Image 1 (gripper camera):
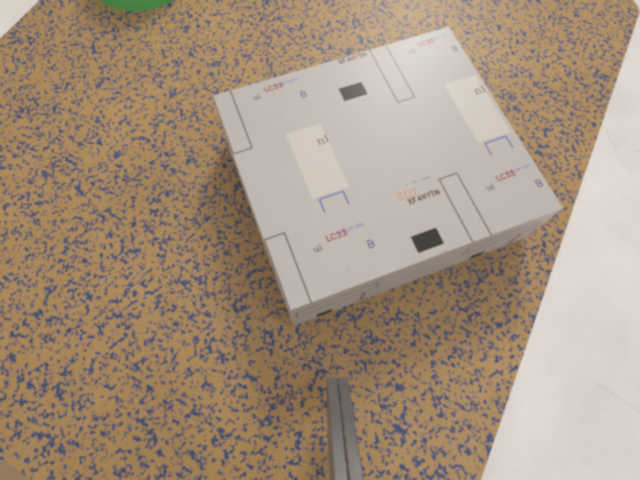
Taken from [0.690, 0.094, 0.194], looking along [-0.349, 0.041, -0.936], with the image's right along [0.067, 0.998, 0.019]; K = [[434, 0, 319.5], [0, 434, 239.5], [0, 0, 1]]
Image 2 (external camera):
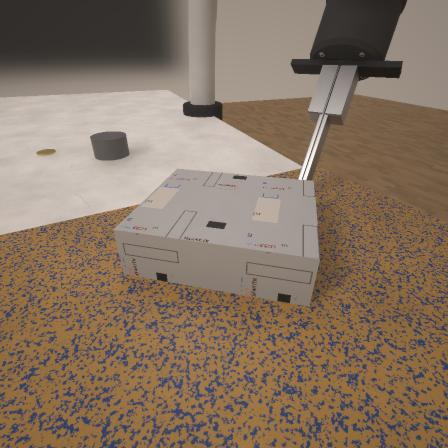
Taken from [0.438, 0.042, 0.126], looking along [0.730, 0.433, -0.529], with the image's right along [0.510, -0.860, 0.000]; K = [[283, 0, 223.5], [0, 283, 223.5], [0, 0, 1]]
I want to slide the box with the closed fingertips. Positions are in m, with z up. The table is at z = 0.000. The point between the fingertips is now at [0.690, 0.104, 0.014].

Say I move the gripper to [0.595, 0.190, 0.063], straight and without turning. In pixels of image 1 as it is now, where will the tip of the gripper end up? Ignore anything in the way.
[556, 105]

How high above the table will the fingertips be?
0.063 m

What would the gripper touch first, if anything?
Nothing

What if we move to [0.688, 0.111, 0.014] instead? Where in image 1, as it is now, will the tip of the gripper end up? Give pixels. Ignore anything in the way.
[354, 392]

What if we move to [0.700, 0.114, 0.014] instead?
[365, 426]
